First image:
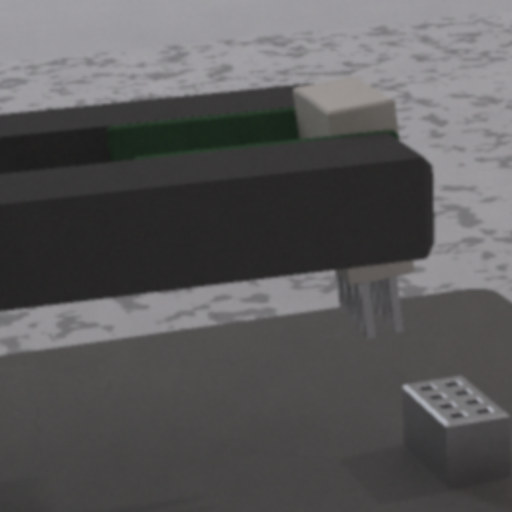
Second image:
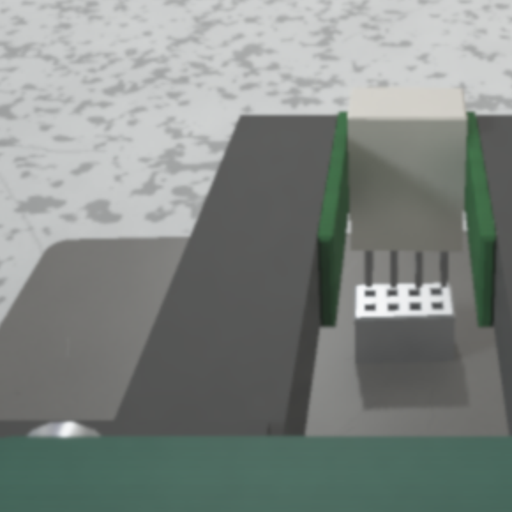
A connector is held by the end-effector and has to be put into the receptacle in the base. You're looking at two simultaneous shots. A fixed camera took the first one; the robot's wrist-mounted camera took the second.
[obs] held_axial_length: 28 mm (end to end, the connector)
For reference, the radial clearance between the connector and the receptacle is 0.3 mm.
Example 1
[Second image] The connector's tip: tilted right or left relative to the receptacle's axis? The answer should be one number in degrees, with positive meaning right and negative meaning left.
0
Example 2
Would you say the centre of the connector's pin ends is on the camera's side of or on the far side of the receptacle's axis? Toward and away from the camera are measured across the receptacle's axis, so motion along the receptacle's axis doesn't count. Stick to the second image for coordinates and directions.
camera's side
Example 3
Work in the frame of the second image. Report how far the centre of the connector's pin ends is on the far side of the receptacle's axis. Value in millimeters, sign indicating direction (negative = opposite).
-10.7
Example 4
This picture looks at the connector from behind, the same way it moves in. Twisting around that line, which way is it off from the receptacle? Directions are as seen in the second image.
Clockwise.
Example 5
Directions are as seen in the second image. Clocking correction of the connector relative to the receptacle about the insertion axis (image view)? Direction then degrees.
CCW 2 deg
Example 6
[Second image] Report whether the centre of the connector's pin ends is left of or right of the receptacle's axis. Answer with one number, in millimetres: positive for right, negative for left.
0.4
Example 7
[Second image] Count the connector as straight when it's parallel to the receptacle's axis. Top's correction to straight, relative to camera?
5° away from the camera.
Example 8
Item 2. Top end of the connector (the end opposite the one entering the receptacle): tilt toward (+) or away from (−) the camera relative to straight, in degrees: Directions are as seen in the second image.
5°
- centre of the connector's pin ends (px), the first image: [371, 320]
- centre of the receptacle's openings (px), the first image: [454, 398]
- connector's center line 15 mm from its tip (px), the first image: [356, 203]
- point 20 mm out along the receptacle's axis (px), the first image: [452, 245]
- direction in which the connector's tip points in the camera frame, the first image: [0.13, 0.91, 0.40]
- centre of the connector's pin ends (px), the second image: [406, 276]
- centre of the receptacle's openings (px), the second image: [403, 299]
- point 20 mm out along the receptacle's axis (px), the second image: [403, 187]
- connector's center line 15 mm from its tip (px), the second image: [406, 188]
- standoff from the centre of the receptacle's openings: 11.9 mm
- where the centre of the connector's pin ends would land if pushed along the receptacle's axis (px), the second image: [406, 345]
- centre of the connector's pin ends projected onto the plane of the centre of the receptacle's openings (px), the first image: [374, 411]
